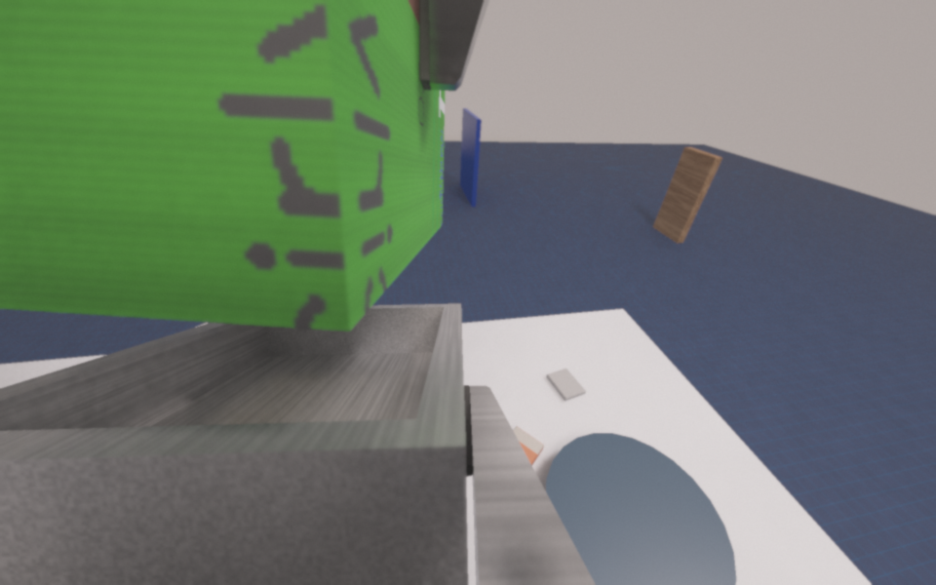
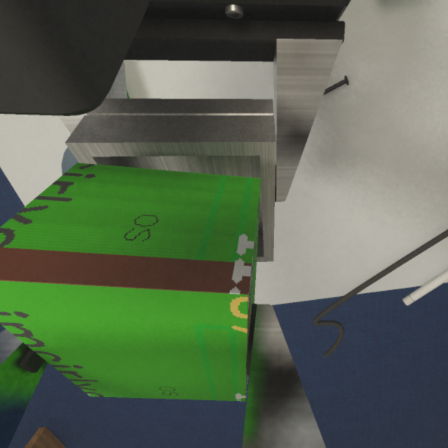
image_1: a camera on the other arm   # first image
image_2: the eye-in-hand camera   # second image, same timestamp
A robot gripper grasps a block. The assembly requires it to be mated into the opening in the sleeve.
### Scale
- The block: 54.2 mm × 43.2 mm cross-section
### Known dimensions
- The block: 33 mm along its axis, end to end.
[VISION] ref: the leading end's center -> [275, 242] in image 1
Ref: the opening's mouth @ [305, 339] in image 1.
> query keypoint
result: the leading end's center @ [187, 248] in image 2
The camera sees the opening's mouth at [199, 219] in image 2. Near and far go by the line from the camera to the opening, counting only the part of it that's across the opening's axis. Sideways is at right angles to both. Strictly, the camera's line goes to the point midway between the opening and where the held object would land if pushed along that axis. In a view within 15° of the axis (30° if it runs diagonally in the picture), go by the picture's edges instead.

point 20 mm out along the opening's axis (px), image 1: [294, 223]
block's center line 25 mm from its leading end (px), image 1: [246, 42]
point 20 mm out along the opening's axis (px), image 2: [191, 267]
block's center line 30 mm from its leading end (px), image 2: [151, 345]
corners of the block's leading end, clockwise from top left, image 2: [77, 162], [261, 178], [254, 300], [138, 294]
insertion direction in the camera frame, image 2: [-0.05, -0.80, 0.60]
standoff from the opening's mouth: 16.8 mm
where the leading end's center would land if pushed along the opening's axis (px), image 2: [194, 207]
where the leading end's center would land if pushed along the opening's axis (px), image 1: [285, 351]
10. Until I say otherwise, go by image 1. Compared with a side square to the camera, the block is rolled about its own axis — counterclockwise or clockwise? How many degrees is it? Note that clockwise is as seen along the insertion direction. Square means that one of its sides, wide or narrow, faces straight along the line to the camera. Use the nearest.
clockwise, 32°
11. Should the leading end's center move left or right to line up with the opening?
right
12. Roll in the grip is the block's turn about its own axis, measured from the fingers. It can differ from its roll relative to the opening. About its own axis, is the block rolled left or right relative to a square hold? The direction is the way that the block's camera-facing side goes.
left
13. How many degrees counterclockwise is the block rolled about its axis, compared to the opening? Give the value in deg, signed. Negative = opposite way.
-4
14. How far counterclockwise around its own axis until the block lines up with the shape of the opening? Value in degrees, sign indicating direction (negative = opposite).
4
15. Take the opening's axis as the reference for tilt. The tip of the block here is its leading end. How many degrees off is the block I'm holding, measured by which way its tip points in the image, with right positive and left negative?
2°
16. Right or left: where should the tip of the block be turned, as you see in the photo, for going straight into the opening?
left
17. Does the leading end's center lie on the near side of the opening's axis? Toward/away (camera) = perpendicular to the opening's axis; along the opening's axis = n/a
yes
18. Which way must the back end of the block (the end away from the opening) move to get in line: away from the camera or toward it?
Away from the camera
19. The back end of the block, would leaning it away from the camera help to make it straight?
Yes
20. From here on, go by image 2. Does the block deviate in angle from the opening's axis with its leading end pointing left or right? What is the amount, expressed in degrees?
right, 7°
